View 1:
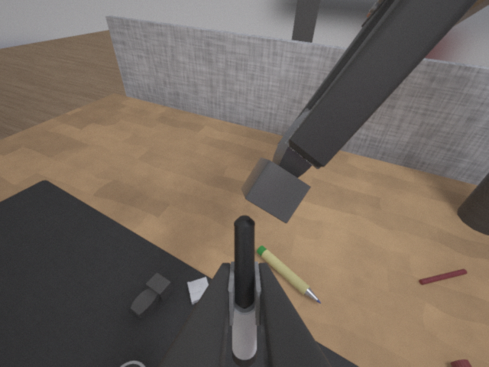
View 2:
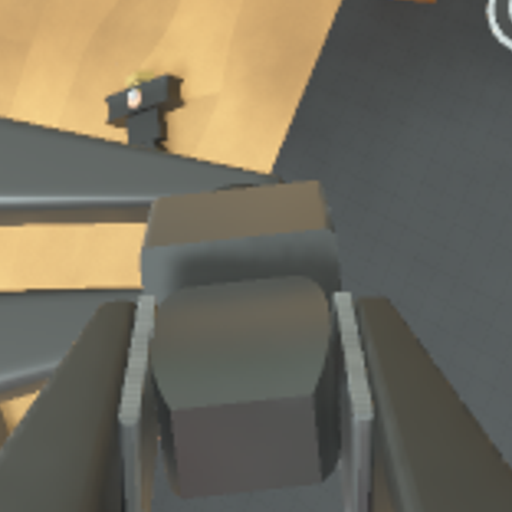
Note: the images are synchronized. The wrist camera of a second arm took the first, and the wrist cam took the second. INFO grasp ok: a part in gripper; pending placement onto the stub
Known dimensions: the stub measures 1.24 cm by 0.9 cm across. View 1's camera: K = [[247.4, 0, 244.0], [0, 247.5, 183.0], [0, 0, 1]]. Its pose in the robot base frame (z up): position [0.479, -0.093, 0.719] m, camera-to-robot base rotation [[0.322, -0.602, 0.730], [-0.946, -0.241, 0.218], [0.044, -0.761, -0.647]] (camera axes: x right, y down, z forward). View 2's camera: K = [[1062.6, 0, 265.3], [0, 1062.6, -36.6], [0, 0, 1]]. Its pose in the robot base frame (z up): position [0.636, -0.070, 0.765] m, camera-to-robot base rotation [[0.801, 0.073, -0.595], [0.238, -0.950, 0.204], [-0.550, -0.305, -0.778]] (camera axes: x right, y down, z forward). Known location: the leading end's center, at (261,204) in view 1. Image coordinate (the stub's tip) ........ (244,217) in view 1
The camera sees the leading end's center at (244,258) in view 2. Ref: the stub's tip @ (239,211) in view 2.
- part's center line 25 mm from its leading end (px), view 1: (294,154)
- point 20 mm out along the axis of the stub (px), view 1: (244,170)
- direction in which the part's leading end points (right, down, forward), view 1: [-0.53, 0.84, 0.08]
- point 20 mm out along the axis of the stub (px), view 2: (233,178)
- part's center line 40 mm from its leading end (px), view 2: (246,427)
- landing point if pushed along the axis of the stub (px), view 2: (246,265)
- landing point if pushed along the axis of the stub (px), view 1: (261,217)
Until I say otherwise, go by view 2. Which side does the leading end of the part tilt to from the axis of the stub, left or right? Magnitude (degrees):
left, 2°
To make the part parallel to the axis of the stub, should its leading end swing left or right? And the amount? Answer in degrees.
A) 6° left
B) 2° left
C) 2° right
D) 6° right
C
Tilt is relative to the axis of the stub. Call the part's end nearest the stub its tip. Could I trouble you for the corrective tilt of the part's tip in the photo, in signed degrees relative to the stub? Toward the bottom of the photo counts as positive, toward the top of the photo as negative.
+32°
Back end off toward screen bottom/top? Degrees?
Toward screen bottom, 32°
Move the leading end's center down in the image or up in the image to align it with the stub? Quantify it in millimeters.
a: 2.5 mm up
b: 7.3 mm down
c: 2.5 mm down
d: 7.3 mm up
d
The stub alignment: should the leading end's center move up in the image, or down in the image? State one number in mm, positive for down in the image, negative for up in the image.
-7.3
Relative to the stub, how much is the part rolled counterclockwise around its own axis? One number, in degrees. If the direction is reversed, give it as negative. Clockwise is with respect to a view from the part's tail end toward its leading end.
6
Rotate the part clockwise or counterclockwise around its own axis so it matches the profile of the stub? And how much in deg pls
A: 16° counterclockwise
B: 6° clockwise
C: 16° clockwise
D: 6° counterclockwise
B
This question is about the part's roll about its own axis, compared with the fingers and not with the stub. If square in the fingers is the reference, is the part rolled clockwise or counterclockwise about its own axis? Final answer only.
counterclockwise
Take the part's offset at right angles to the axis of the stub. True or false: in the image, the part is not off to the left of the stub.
True
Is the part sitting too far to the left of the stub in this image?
No
